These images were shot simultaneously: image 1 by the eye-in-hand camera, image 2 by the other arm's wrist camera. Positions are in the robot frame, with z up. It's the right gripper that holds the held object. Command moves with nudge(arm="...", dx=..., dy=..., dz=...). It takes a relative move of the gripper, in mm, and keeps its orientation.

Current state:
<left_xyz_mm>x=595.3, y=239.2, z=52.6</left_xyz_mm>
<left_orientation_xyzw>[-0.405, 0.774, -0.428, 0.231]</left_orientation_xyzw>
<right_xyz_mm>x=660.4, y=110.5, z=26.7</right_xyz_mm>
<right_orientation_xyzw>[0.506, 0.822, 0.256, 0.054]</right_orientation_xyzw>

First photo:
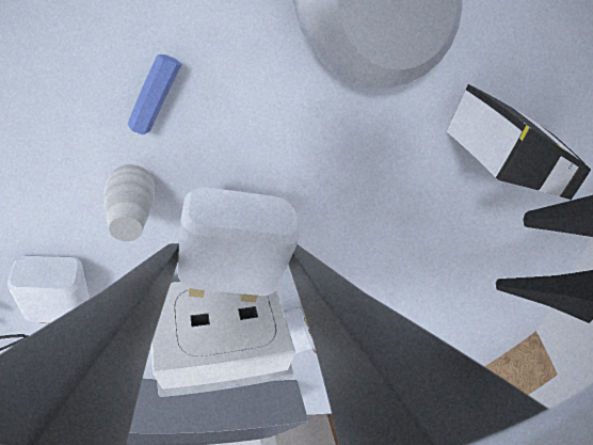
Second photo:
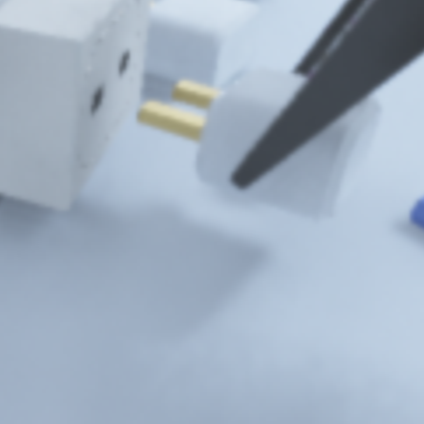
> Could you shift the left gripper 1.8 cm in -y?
nudge(arm="left", dx=0.0, dy=-18.0, dz=0.0)
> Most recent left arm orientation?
[-0.405, 0.774, -0.428, 0.231]
